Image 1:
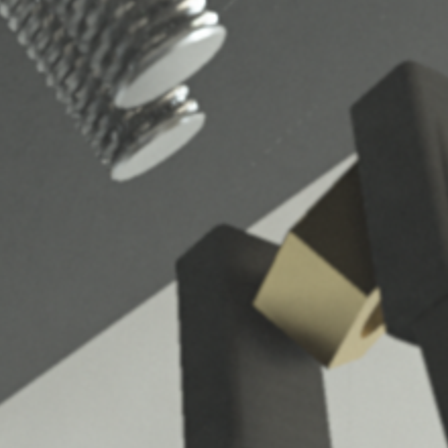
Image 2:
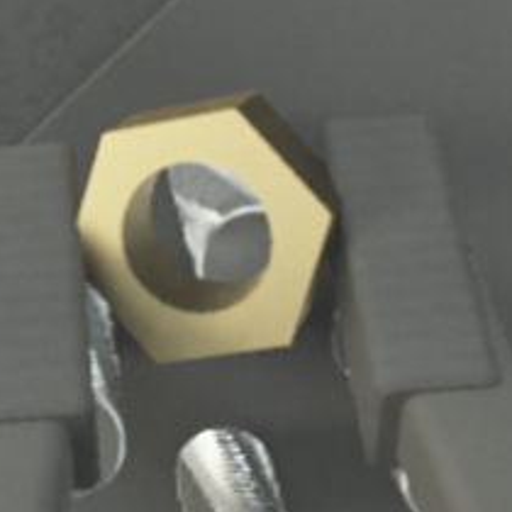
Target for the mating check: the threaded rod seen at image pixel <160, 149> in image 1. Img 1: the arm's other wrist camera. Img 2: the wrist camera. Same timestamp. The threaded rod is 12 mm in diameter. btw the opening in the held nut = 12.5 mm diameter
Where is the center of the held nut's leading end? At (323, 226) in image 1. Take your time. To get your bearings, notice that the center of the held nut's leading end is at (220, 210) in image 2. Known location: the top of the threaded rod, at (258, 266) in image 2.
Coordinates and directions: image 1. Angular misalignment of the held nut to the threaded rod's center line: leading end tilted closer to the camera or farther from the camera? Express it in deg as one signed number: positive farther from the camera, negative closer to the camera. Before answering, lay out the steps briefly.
If it were straight, the held nut would be seen about 85° from end-on
It's seen about 76° from end-on
Its rear end leans 85 - 76 = 9° closer to the camera, so its leading end points farther from the camera
Answer: 9
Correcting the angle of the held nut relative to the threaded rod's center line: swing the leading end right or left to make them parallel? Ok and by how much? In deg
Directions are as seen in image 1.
14° right
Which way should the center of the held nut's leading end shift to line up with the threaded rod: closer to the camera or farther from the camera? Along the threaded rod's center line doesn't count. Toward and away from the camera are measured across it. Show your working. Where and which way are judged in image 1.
Image 1: leading end at (323, 226), threaded rod at (160, 149)
Image 2: leading end at (220, 210), threaded rod at (258, 266)
Let g be the gap along the axis, d the offset away from image 1's camera, and s the offset to the right in image 1
s ≈ 9.4 mm
In image 1 it looks 16.2 mm out along the axis: 0.98 g + 0.2 d - 0.01 s = 16.2
In image 2 it looks -1.1 mm across the axis (right is positive): 0.84 d - 0.55 s = -1.1
Solving: g = 15.6 mm, d = 4.8 mm
Answer: Closer
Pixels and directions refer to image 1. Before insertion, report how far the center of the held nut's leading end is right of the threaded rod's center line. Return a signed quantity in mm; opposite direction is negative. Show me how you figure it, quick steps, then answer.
Leading end at (323, 226), threaded rod at (160, 149)
Gap along the axis ≈ 15.7 mm
Pushed straight on, it lands at (238, 105)
Its miss has a component of 88.9 px right
Scale that way ≈ 9.49 px/mm
Offset = 88.9 / 9.49 = 9.4 mm
Answer: 9.4
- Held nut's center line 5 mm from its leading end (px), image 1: (360, 257)
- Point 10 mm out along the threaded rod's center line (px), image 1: (214, 229)
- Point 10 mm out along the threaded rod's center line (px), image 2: (271, 296)
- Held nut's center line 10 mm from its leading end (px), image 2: (196, 237)
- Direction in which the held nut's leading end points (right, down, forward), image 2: [0.32, -0.08, 0.94]
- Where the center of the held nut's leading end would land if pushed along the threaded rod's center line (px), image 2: (205, 171)
